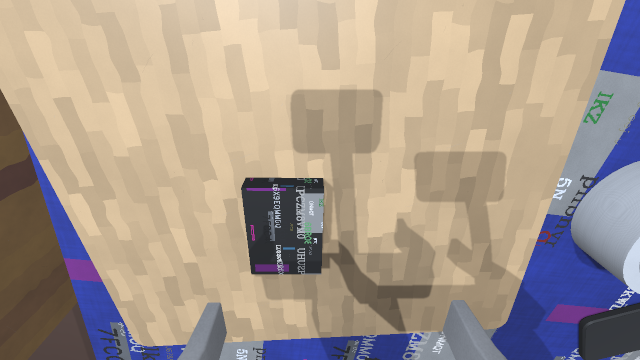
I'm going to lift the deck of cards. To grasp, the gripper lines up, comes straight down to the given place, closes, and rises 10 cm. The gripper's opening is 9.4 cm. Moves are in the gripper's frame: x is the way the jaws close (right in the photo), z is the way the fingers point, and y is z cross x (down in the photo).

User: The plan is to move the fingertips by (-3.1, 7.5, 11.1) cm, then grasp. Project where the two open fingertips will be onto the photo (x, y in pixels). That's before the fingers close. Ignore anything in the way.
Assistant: (234, 265) and (342, 264)

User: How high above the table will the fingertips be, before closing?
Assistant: 0.8 cm

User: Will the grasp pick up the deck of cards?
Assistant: Yes
